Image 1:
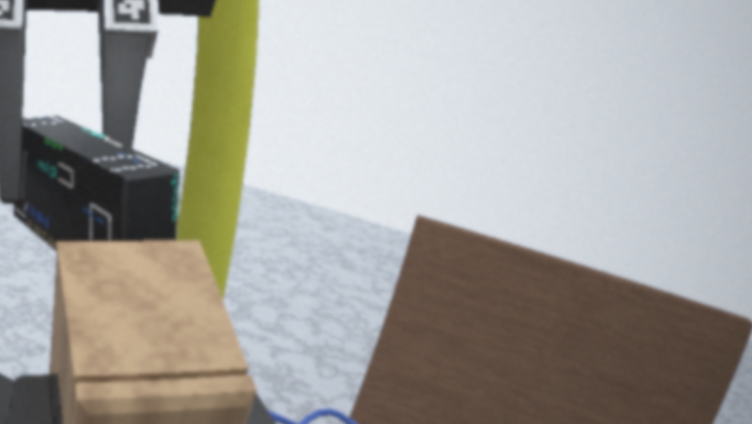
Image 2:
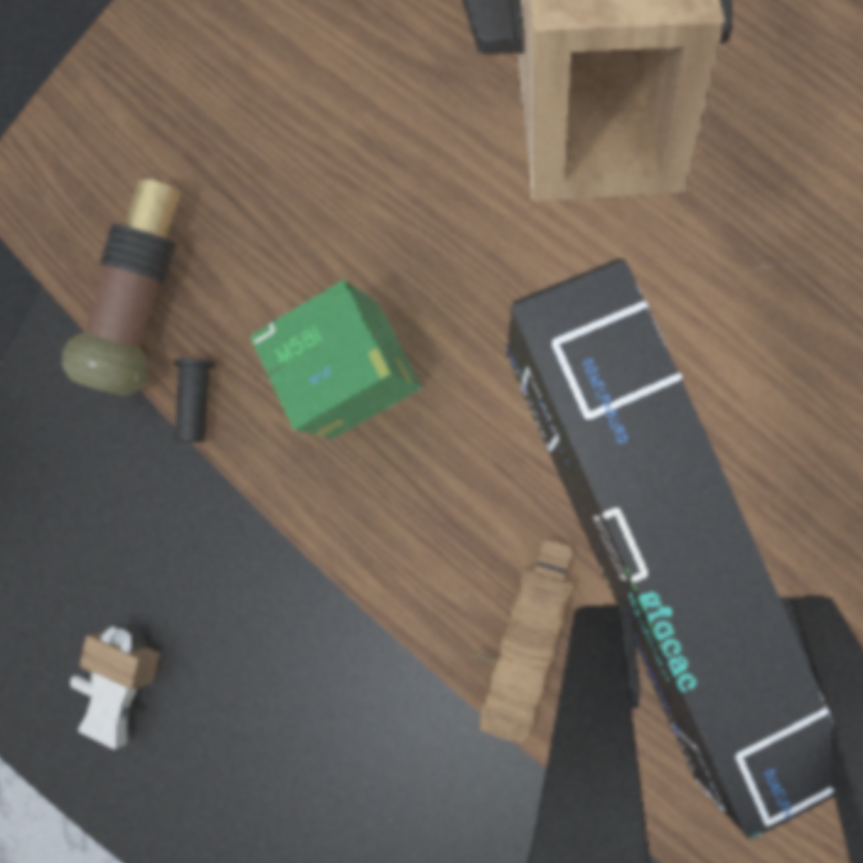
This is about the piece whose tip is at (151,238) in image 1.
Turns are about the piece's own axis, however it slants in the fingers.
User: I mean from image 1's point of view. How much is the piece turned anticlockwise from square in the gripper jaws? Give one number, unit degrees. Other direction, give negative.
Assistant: 2
